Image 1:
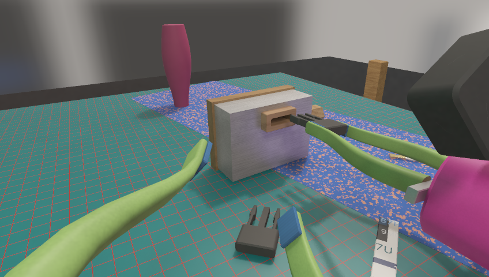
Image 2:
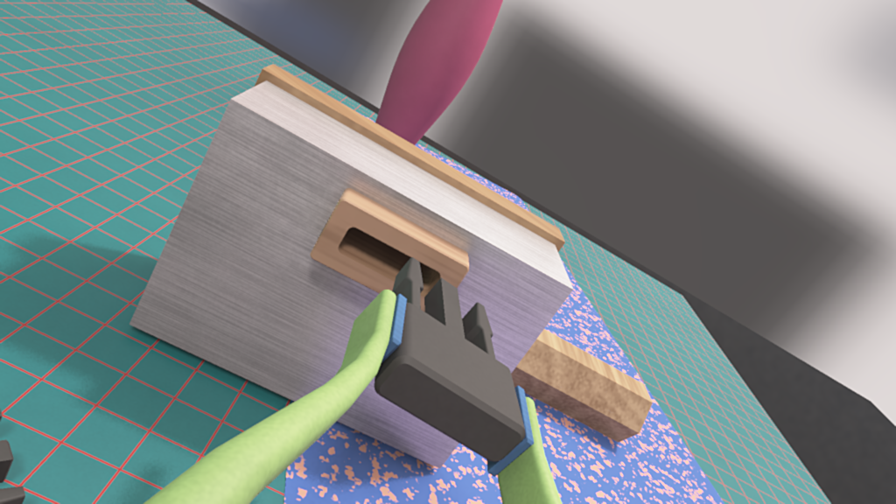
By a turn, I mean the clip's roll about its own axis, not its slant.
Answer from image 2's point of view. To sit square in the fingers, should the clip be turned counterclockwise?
no
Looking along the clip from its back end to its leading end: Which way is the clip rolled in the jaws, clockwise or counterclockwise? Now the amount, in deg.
3° counterclockwise
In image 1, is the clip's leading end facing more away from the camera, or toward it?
away
